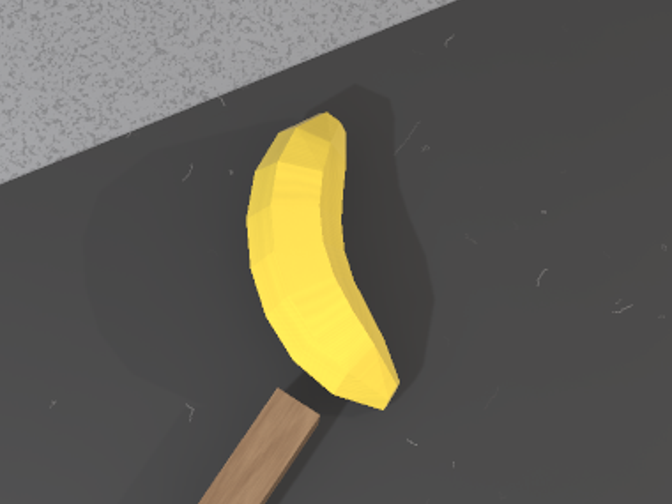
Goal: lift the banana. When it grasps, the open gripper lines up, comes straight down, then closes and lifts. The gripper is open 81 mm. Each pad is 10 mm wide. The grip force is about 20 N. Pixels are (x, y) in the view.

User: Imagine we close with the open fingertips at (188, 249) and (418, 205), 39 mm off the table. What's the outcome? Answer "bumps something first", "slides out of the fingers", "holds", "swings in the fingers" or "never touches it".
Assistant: never touches it
